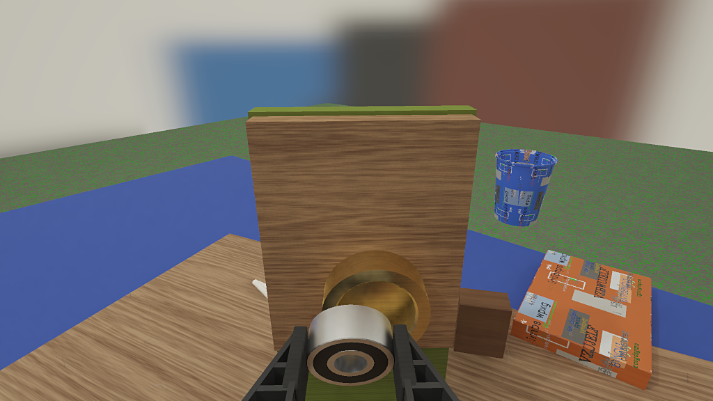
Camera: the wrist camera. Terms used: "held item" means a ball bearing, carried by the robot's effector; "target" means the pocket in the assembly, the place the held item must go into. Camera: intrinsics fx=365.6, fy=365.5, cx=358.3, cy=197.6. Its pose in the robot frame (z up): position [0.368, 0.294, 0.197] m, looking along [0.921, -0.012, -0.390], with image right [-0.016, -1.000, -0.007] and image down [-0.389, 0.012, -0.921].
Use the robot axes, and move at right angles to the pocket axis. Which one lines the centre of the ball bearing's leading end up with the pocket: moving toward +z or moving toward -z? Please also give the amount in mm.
1 mm +z
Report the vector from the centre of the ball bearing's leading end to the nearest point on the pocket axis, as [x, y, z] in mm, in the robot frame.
[0.0, -11.1, 0.6]
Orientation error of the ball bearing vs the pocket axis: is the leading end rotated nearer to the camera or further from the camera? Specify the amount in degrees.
13 degrees nearer
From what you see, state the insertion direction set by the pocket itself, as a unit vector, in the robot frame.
[1.00, 0.00, 0.00]
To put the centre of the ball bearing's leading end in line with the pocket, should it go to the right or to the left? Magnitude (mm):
11 mm right
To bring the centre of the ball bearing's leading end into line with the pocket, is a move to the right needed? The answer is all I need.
Yes
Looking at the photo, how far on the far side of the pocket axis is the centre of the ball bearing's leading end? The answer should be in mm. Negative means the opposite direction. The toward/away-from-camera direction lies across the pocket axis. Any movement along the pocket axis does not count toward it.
0
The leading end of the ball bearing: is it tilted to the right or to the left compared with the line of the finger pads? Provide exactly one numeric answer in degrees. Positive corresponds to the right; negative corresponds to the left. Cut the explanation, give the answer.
0
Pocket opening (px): [376, 316]
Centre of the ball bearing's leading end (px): [350, 330]
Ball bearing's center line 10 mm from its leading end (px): [350, 353]
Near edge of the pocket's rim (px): [375, 283]
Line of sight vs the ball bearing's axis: 56 degrees
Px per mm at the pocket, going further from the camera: 1.8
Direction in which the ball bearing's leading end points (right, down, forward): [-0.02, -0.59, 0.81]
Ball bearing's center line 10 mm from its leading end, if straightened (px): [350, 349]
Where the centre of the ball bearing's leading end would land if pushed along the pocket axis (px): [350, 317]
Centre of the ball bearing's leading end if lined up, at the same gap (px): [377, 329]
